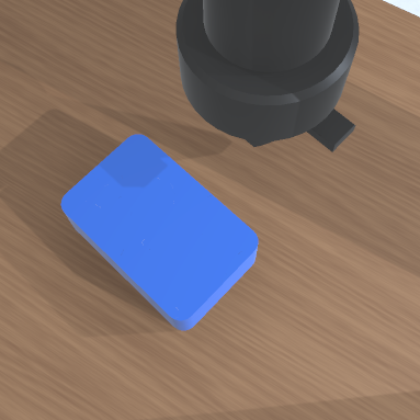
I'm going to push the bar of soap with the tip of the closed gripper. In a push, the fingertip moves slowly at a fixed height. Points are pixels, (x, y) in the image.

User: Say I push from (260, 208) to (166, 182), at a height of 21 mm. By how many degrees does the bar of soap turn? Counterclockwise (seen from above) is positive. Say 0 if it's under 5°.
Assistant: 10
